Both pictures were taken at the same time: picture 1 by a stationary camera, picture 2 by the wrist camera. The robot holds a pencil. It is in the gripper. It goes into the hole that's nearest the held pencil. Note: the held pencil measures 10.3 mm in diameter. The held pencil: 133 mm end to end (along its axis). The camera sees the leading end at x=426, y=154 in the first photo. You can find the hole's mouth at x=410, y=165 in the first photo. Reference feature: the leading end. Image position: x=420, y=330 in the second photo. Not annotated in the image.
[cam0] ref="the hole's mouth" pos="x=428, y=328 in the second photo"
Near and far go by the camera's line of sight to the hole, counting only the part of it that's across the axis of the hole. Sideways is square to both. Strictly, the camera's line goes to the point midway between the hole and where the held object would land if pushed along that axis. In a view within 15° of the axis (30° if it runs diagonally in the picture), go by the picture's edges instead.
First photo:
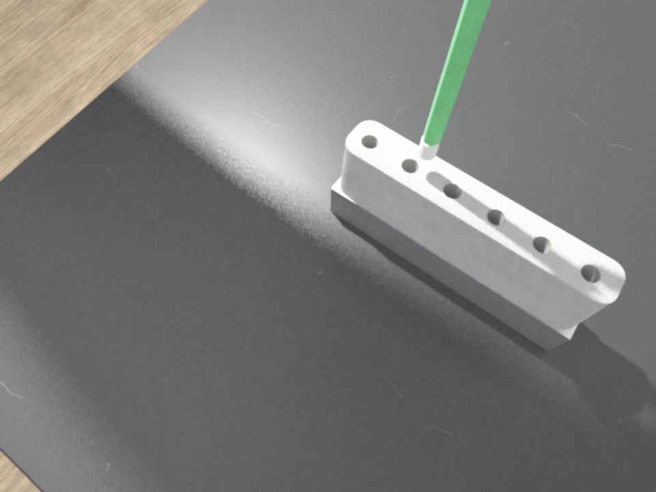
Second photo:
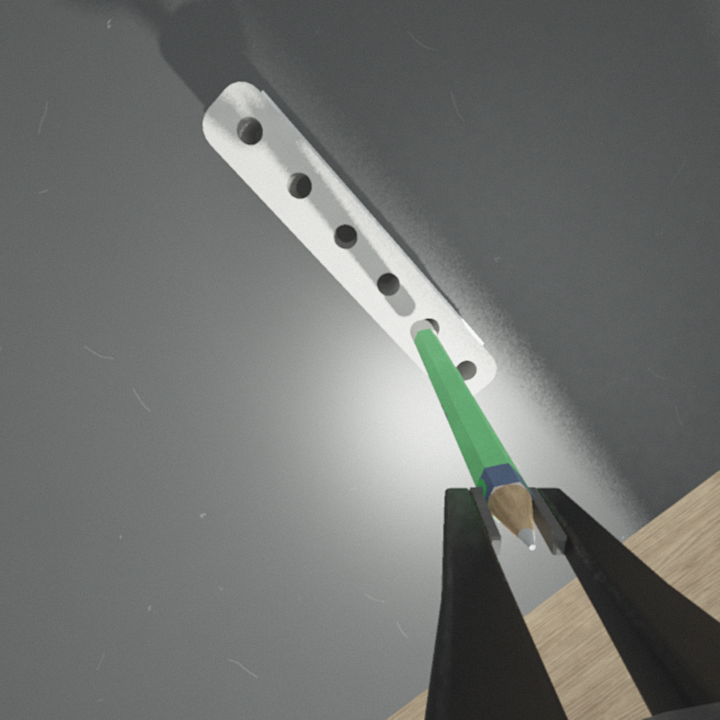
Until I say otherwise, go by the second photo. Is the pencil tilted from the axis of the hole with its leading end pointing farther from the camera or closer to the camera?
closer

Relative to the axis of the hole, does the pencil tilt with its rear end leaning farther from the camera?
yes

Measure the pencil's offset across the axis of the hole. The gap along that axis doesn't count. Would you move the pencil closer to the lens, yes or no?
No

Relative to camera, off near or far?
Near

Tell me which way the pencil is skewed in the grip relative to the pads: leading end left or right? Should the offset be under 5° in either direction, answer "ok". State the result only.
ok
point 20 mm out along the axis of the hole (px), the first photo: x=417, y=144
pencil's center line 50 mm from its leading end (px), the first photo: x=448, y=88
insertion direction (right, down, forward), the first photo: [-0.05, 0.45, 0.89]
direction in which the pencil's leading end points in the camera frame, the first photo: [-0.03, 0.47, 0.88]
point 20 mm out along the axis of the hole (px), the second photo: x=435, y=341
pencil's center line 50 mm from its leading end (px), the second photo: x=442, y=372
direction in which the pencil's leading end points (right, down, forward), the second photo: [-0.03, -0.35, 0.94]
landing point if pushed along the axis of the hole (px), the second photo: x=416, y=322
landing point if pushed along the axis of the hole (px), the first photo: x=420, y=168
